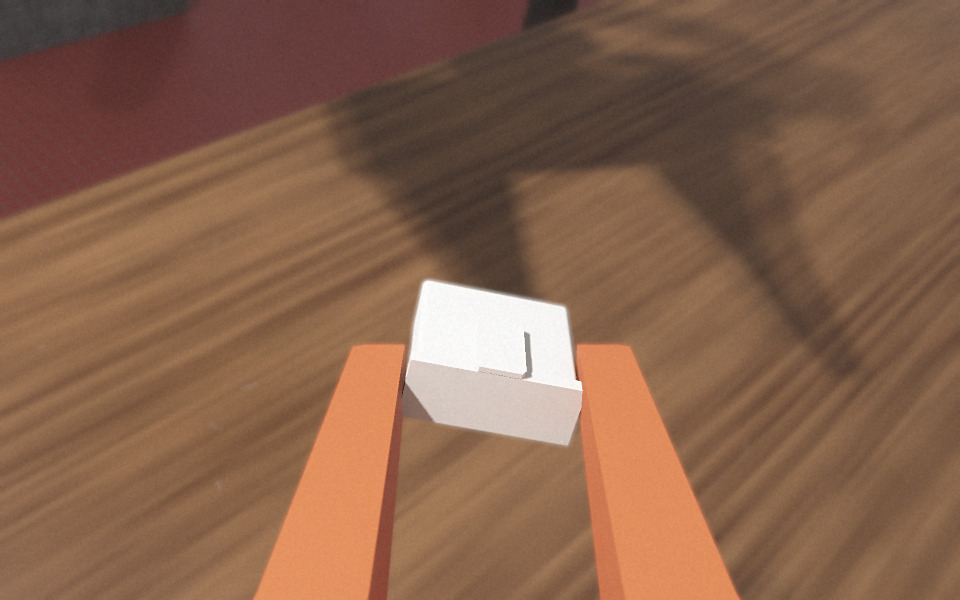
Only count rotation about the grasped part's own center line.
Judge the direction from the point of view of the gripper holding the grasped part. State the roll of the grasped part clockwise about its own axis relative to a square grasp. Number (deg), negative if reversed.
13
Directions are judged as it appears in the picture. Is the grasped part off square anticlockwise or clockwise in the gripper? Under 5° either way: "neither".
clockwise
